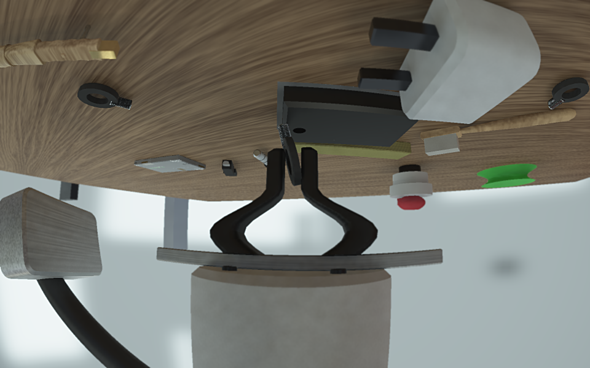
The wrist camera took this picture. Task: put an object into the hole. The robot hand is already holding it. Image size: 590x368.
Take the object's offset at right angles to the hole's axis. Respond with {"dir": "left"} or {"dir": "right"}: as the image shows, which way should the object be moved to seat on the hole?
{"dir": "right"}
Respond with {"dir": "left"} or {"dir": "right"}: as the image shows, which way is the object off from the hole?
{"dir": "left"}
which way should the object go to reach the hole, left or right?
right
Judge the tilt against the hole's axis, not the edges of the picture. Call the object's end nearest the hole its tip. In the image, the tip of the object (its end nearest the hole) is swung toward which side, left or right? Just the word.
left
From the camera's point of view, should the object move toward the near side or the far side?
Toward the far side.
